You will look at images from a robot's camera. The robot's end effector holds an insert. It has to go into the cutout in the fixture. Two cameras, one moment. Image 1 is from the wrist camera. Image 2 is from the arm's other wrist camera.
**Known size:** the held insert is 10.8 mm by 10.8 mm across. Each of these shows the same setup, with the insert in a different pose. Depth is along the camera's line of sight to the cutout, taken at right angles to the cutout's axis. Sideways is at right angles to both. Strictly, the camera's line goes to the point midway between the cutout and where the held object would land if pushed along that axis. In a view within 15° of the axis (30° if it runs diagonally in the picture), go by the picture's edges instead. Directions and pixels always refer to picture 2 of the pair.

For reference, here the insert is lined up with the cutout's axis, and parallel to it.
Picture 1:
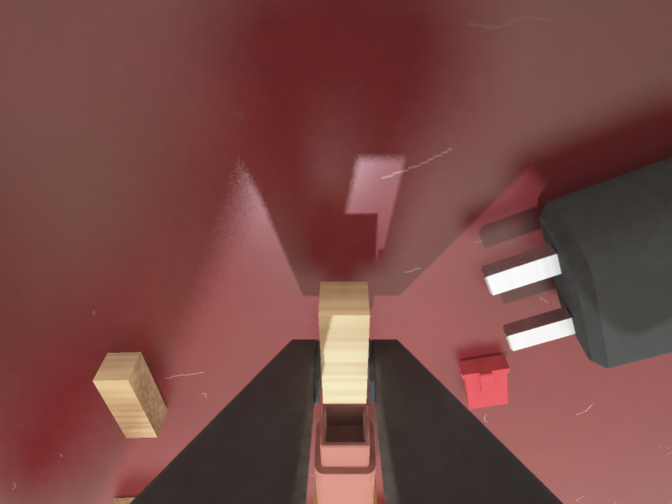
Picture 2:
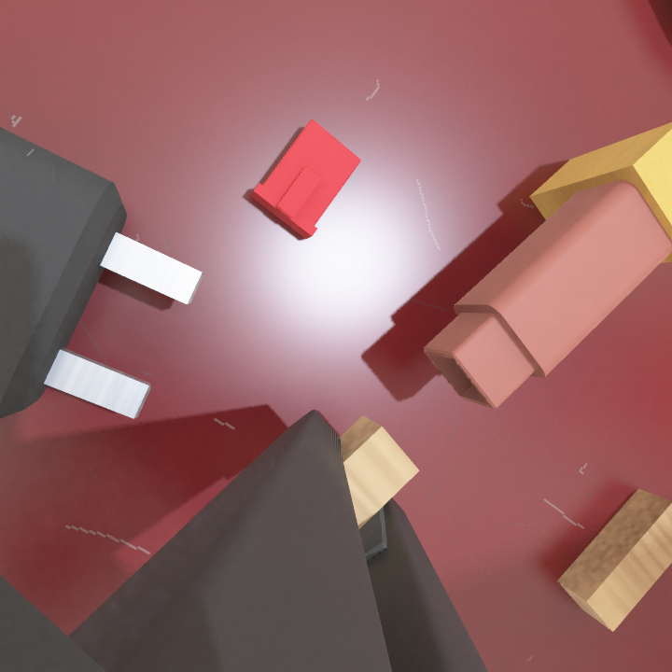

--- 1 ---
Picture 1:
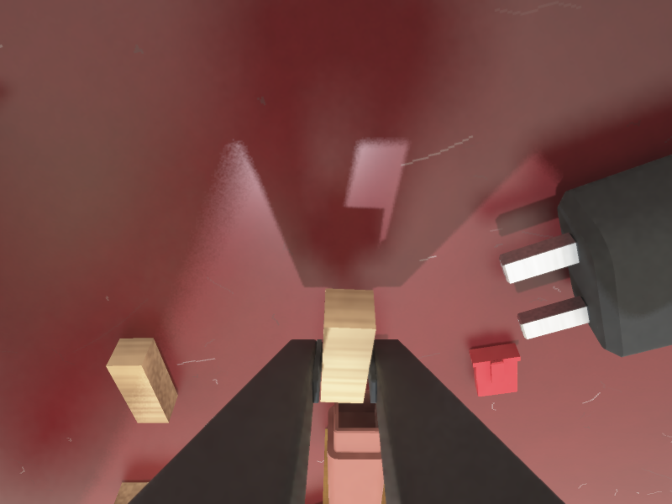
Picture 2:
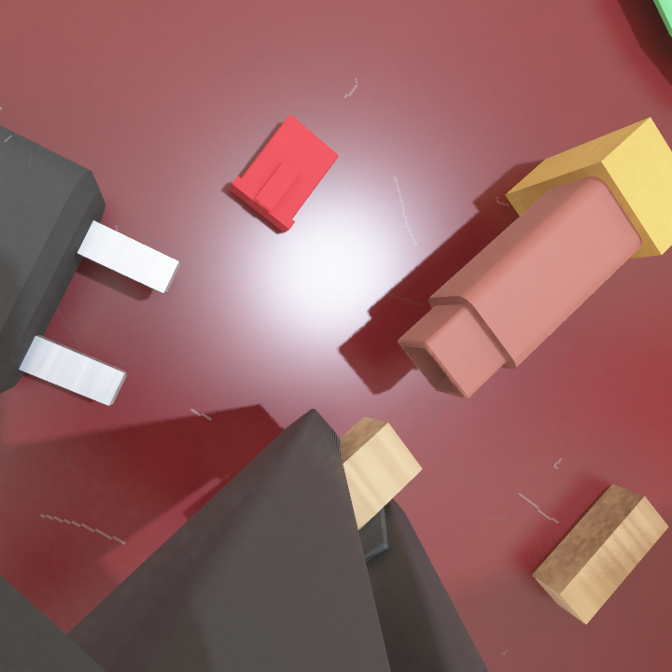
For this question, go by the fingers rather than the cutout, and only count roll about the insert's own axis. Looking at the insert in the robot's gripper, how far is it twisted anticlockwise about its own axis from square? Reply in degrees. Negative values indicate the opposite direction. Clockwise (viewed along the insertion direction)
0
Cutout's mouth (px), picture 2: (430, 369)
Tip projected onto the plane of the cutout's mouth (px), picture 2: (448, 388)
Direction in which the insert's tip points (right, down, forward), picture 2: [0.74, -0.61, 0.29]

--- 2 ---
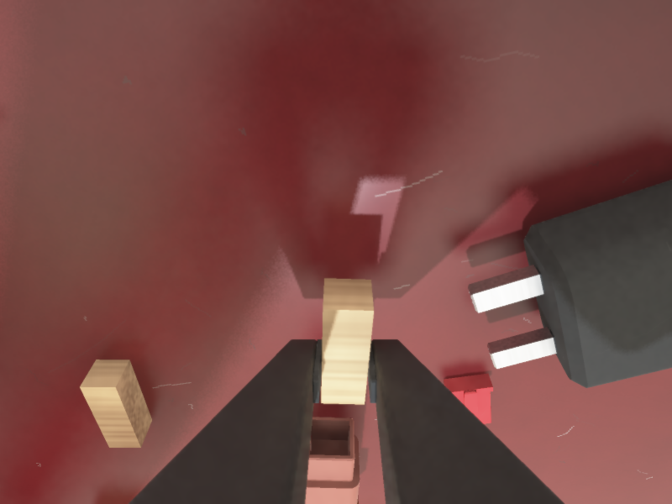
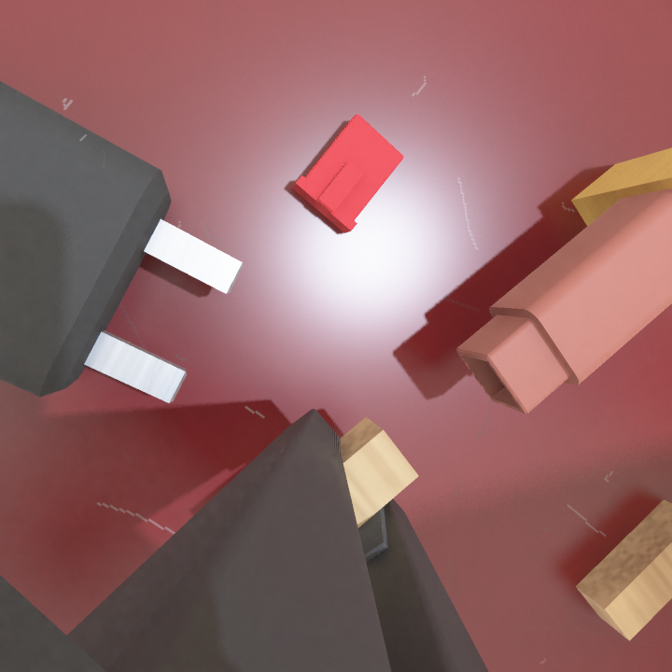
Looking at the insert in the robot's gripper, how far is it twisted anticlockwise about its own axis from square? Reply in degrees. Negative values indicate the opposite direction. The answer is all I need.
0
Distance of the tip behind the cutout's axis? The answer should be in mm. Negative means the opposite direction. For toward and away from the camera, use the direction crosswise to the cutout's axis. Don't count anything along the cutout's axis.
-1.0
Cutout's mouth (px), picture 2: (489, 380)
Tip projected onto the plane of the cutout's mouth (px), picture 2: (481, 369)
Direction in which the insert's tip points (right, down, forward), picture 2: [0.77, -0.62, 0.13]

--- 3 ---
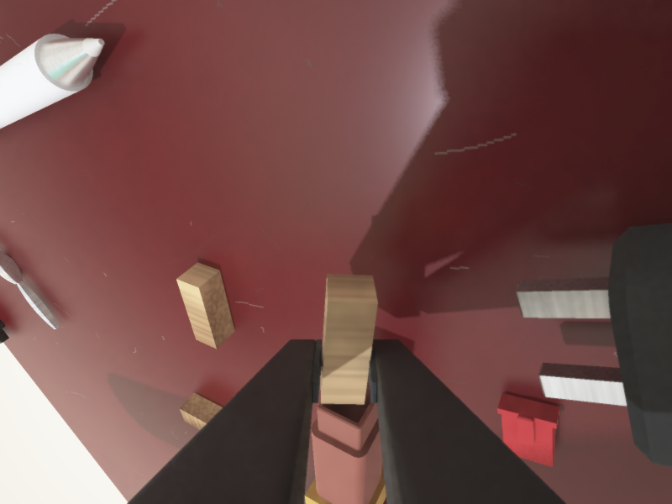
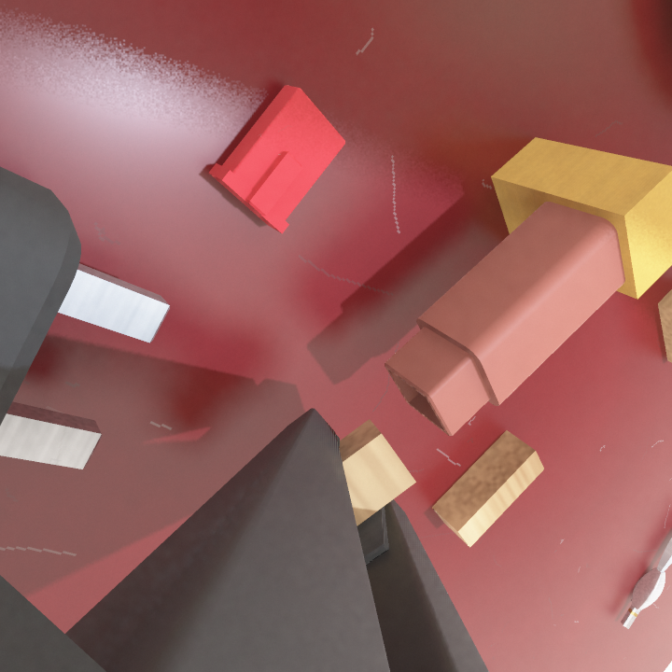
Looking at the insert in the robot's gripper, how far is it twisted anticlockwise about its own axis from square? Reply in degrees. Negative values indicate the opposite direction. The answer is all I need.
3
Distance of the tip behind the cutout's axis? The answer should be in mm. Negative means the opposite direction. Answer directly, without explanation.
-2.6
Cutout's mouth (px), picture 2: (416, 400)
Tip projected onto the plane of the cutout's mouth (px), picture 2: (431, 411)
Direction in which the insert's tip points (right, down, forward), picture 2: [0.81, -0.58, 0.06]

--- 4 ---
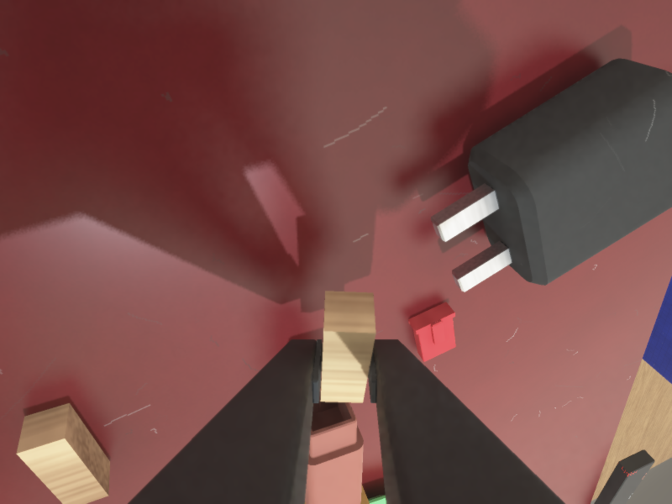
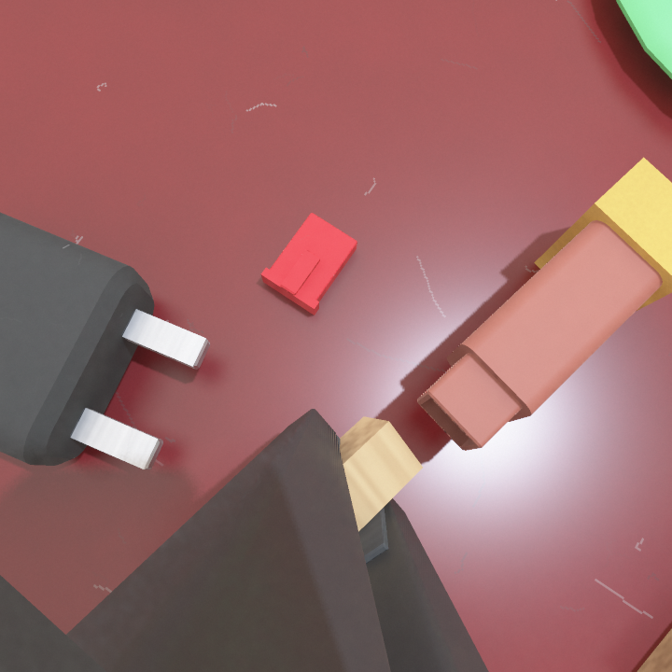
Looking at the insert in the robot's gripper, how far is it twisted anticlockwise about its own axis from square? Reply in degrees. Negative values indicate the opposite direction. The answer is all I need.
0
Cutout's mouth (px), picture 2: (446, 423)
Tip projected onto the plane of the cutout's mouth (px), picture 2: (430, 405)
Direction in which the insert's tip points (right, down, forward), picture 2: [0.73, -0.61, 0.32]
